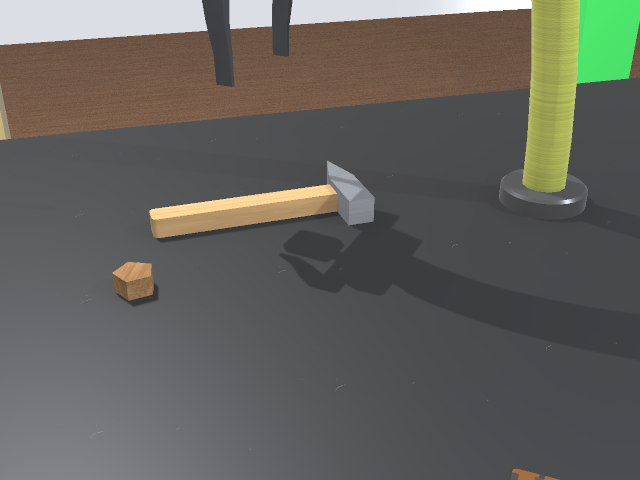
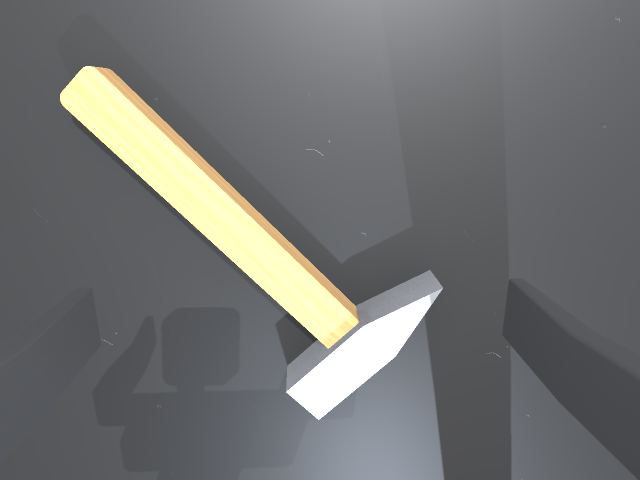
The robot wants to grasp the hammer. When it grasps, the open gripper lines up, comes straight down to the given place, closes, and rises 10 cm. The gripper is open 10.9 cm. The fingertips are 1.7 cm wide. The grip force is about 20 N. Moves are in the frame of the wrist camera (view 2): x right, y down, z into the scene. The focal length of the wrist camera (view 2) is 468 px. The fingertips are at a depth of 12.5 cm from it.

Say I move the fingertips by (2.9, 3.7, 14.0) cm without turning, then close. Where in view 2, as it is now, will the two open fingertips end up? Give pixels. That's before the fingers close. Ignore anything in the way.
(267, 341) and (459, 336)

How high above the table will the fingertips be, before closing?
2.3 cm

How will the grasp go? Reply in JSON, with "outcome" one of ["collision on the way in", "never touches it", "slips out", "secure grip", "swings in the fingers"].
{"outcome": "secure grip"}

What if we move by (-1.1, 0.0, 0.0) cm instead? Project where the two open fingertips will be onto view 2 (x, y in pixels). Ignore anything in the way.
(54, 318) and (464, 309)

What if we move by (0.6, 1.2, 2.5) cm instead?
(154, 343) and (493, 335)
